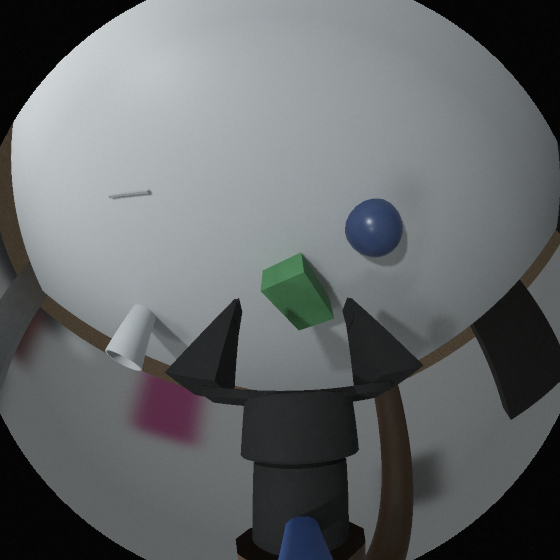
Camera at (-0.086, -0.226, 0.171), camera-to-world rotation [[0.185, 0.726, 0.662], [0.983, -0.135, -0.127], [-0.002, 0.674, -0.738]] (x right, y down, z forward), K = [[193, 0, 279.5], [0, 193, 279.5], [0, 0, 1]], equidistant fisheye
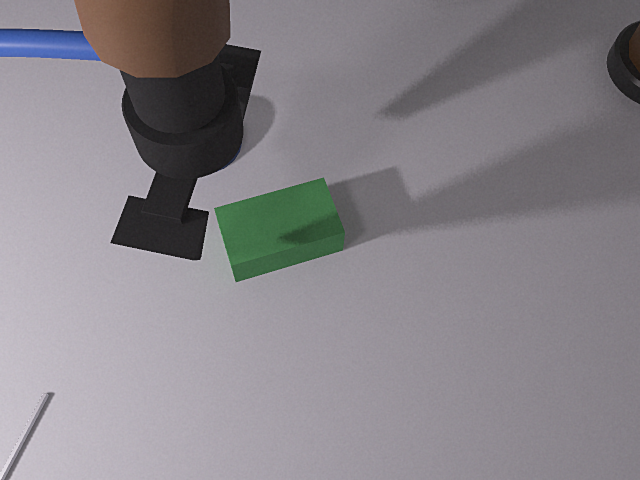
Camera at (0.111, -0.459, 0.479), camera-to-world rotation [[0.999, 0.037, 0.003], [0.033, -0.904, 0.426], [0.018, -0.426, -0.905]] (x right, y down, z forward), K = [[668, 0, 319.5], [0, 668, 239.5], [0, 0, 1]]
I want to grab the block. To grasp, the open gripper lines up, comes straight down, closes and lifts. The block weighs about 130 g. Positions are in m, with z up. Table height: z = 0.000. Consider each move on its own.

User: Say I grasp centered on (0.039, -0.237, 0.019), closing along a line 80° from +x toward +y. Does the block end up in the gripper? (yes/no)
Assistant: no

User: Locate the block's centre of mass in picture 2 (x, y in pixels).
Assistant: (279, 229)

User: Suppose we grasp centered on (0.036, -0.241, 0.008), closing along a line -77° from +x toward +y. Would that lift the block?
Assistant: Yes

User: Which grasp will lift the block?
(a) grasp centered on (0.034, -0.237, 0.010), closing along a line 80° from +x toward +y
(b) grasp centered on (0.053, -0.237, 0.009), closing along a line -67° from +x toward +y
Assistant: (b)

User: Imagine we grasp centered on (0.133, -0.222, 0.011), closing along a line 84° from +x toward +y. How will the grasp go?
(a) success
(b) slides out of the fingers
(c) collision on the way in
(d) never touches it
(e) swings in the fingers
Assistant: b

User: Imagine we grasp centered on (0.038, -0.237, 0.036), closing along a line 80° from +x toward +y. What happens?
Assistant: The fingers miss it, and close on air.

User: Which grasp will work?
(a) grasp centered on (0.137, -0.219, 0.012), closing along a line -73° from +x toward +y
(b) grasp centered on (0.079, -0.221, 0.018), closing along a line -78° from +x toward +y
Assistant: (b)

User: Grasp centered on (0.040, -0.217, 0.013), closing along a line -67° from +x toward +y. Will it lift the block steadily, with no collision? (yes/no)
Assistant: no

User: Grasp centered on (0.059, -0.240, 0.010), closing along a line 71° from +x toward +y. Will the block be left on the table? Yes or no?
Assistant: No

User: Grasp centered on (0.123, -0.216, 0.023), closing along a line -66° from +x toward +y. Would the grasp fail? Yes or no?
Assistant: No

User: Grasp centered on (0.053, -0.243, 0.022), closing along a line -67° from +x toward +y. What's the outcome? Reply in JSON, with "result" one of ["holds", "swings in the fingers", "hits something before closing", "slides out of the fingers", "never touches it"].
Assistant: {"result": "holds"}
